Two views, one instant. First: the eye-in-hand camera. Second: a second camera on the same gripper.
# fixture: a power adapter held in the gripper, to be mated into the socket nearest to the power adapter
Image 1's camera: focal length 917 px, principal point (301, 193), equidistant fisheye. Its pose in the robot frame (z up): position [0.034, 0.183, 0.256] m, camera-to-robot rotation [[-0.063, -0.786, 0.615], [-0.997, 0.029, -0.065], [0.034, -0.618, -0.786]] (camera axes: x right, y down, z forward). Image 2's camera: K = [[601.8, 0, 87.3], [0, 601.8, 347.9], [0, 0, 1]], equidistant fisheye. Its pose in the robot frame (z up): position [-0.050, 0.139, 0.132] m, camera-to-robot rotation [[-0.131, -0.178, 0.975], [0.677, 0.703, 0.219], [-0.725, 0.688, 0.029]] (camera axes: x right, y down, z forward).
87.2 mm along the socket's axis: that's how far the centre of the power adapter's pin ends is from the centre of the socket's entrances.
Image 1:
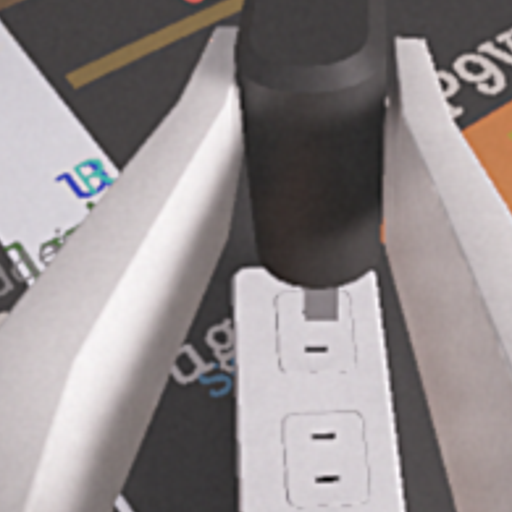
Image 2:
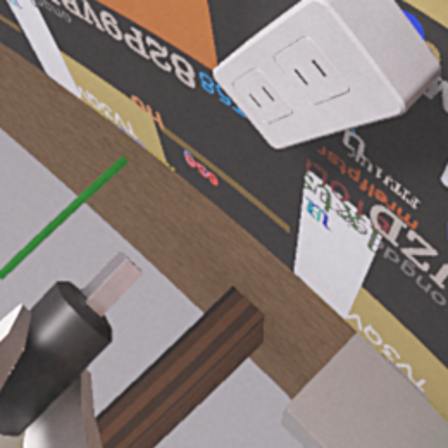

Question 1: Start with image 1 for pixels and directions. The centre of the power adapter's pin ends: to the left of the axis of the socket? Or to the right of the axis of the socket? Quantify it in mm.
5 mm left
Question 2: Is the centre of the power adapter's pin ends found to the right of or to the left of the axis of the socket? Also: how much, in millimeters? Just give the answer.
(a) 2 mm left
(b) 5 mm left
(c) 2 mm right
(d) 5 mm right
b
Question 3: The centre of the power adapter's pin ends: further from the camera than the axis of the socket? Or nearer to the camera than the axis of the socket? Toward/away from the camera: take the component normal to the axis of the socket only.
nearer
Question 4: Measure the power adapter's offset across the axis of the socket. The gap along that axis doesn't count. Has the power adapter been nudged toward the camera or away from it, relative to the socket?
Toward it
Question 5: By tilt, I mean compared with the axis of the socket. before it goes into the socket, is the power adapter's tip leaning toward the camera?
yes
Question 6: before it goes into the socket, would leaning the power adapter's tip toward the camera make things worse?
yes
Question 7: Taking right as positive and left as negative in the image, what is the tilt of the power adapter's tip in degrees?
5°
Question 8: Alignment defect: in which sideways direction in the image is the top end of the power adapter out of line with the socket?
Left
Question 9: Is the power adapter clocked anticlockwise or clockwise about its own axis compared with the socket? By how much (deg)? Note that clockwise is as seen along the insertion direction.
7 degrees clockwise
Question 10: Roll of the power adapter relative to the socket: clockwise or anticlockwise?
clockwise
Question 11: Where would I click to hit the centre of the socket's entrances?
(325, 457)
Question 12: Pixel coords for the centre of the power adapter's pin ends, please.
(323, 292)
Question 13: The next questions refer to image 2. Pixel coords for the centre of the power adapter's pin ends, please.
(131, 260)
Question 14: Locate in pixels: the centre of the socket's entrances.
(309, 72)
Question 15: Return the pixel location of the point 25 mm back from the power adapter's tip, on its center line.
(73, 320)
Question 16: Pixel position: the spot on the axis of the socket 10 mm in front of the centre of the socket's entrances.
(291, 89)
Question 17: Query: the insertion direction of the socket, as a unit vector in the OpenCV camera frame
[0.72, -0.69, -0.03]
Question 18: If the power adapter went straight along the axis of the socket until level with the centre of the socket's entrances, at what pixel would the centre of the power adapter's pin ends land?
(321, 84)
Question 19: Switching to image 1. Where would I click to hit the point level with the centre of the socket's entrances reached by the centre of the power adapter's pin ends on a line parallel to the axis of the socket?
(306, 461)
